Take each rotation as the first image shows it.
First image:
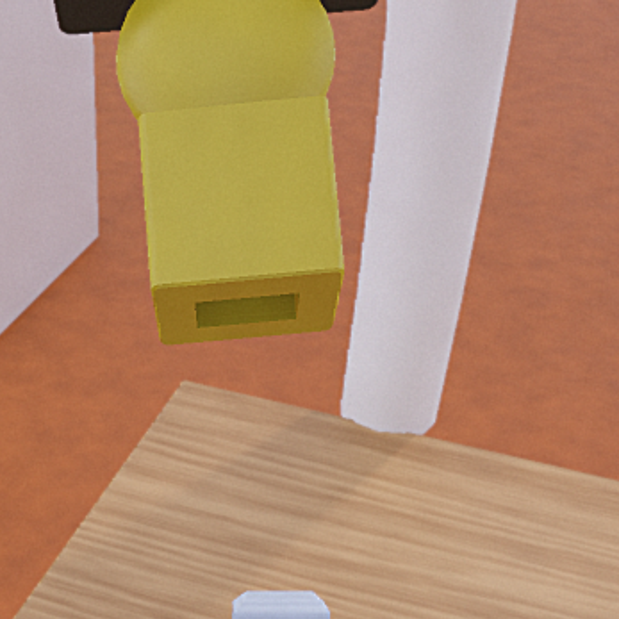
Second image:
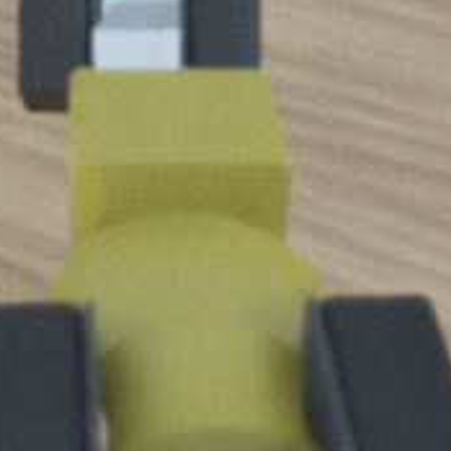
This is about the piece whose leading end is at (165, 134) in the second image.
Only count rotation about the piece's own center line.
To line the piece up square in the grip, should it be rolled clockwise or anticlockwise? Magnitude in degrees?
clockwise, 2°
